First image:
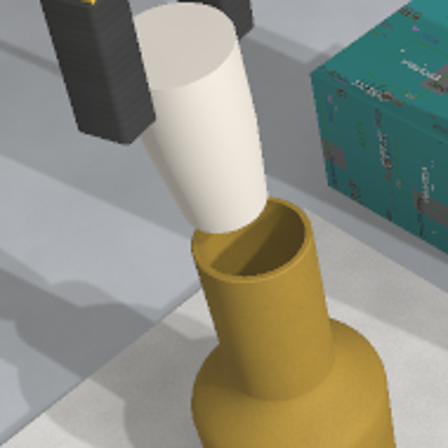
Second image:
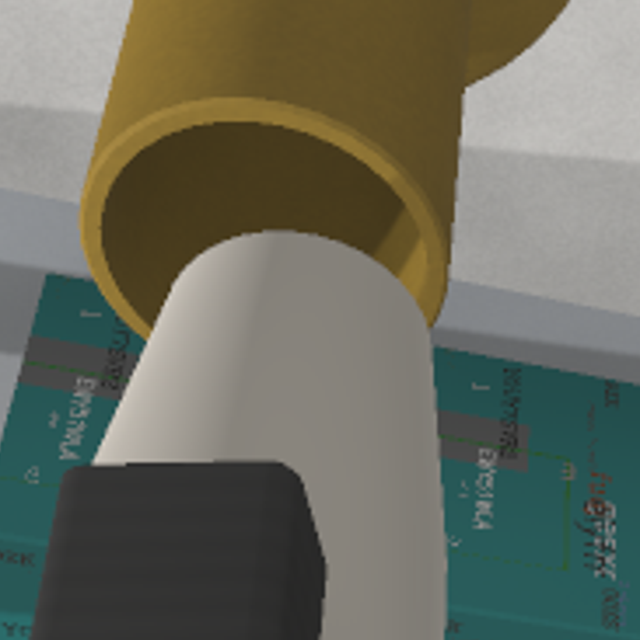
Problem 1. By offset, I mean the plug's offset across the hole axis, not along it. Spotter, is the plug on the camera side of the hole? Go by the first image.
No
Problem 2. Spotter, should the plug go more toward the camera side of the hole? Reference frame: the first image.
Yes
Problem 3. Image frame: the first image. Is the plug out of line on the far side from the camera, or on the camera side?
On the far side from the camera, 1.5 mm.
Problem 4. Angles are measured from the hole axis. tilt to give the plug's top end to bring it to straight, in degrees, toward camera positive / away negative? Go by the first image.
-3°
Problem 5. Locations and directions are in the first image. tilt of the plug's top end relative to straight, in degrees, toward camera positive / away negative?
+3°
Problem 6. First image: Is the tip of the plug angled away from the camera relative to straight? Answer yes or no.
yes
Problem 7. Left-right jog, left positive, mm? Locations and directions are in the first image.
-3.9 mm
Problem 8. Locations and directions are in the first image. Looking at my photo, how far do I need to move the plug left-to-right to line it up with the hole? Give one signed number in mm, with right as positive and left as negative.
+3.9 mm
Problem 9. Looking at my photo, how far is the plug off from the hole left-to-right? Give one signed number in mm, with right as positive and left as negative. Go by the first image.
-3.9 mm
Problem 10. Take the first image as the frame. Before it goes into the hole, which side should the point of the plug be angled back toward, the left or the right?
It should be angled back toward the left.
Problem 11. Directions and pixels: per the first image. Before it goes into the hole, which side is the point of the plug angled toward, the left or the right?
It's angled toward the right.
